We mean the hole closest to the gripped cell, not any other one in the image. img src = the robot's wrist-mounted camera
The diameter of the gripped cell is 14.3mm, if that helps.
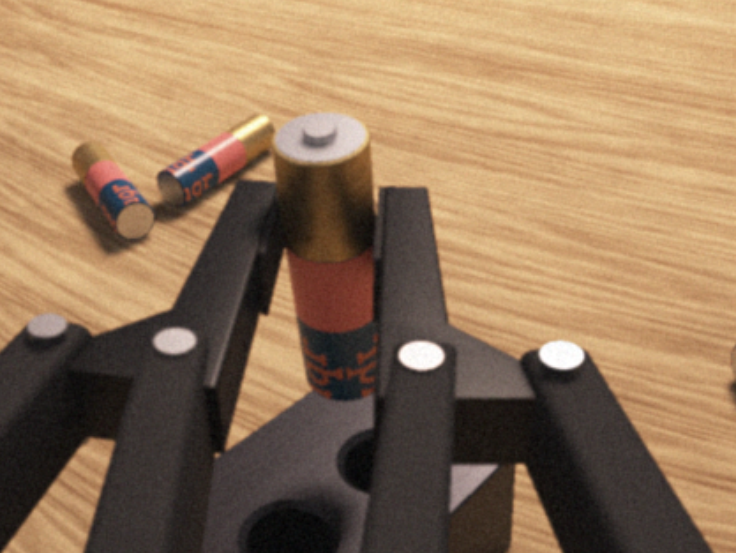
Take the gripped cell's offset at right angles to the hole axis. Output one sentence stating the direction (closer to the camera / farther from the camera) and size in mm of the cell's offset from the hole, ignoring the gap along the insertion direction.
The cell is 3.7 mm farther from the camera.

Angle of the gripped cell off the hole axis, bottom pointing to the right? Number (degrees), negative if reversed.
0

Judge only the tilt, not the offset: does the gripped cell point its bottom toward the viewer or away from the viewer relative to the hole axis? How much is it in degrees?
away, 4°

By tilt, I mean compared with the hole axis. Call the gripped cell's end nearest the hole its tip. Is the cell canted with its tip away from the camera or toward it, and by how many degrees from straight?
Tip away from the camera, 4°

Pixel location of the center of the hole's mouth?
(384, 460)

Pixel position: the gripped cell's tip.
(346, 372)

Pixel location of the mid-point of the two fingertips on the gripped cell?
(332, 213)

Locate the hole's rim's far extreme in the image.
(380, 431)

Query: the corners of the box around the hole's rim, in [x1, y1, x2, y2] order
[343, 431, 425, 490]

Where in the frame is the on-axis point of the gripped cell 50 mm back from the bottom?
(320, 136)

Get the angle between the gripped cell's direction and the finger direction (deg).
81°

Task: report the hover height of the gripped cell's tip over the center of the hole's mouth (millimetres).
20.5 mm

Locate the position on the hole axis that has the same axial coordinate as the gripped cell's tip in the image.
(377, 384)

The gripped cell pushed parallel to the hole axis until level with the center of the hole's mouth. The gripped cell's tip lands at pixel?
(355, 448)
